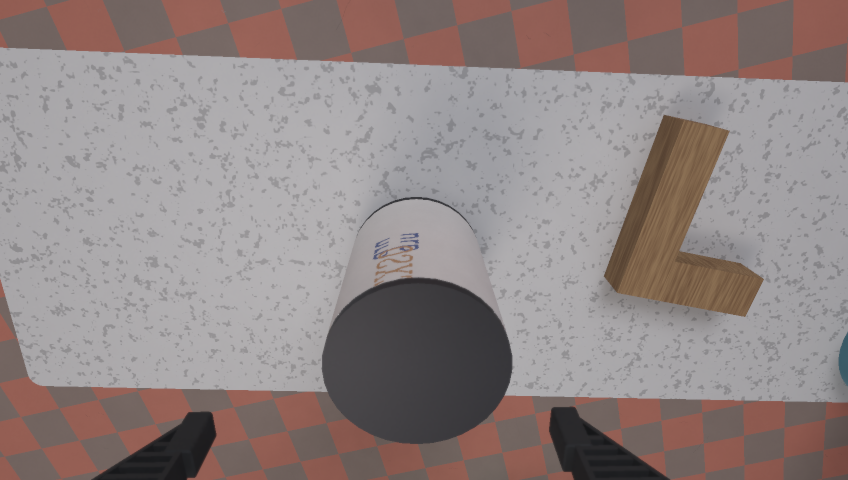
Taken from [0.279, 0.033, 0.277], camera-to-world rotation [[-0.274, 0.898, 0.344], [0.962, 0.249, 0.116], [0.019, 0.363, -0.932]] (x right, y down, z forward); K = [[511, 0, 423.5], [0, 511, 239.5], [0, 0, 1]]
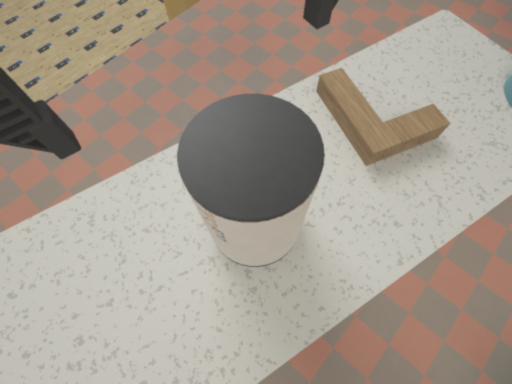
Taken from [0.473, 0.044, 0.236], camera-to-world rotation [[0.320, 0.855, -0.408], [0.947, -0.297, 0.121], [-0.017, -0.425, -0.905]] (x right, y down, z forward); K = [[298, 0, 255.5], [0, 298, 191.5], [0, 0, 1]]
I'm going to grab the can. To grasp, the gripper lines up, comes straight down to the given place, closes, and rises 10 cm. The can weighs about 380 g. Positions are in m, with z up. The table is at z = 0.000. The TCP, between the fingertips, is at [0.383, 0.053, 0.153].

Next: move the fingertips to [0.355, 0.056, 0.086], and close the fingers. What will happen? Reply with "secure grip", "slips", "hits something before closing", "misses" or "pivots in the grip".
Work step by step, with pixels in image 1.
Open fingertips: [294, 253] and [541, 251]
Their height above the table: 0.086 m
Way in: clear.
The fingers overlap it by 0.024 m from their tips.
They meet a corner or a slope.
That's too steep for friction to hold.
Answer: slips

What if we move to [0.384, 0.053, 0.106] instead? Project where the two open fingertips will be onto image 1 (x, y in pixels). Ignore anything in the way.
[259, 338] and [519, 335]

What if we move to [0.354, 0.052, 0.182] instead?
[184, 410] and [623, 404]

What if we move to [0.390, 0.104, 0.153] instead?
[377, 474] and [693, 469]
